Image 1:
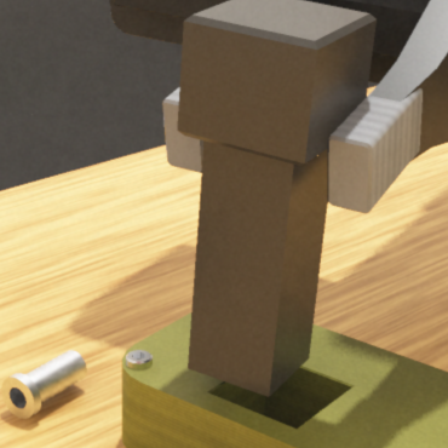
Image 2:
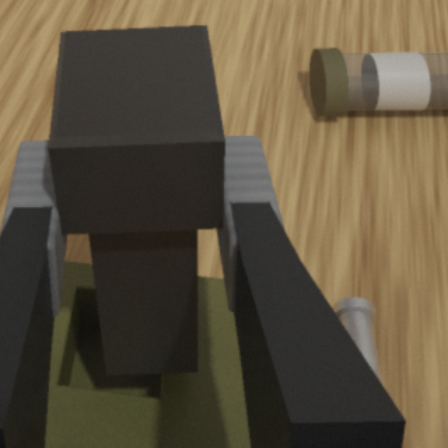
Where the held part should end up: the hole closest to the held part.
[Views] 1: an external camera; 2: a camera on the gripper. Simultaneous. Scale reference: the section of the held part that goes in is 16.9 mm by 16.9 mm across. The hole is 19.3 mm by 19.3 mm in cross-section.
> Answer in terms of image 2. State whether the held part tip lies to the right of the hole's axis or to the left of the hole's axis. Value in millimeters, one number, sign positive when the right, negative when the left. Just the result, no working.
6.9
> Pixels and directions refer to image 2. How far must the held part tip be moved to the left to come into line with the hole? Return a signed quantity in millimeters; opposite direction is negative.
6.9
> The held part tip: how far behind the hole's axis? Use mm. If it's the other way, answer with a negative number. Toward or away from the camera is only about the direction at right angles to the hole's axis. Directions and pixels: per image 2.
0.1
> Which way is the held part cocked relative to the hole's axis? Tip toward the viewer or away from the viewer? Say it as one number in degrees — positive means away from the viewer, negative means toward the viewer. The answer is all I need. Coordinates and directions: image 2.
0
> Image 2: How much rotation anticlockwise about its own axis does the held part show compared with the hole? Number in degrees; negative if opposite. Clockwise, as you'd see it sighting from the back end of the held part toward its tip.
8
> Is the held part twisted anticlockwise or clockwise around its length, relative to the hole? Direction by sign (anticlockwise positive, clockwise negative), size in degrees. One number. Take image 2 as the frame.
8
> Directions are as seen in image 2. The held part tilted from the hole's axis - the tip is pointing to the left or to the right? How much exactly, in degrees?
Right, 2°
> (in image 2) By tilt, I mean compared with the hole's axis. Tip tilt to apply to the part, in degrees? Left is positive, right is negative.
+2°
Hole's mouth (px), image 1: [281, 388]
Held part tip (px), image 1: [249, 363]
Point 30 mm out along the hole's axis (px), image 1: [291, 241]
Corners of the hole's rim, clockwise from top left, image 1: [209, 392], [267, 353], [352, 385], [296, 428]
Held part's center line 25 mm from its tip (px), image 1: [260, 242]
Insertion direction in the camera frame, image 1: [-0.03, 0.90, 0.43]
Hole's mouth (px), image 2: [115, 338]
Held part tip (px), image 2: [150, 327]
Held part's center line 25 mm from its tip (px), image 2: [145, 249]
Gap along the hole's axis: 3.4 mm
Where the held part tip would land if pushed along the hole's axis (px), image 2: [150, 337]
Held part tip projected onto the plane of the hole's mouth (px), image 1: [248, 379]
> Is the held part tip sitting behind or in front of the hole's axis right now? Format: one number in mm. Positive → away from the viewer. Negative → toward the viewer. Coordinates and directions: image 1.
2.8
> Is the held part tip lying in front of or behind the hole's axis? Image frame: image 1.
Behind
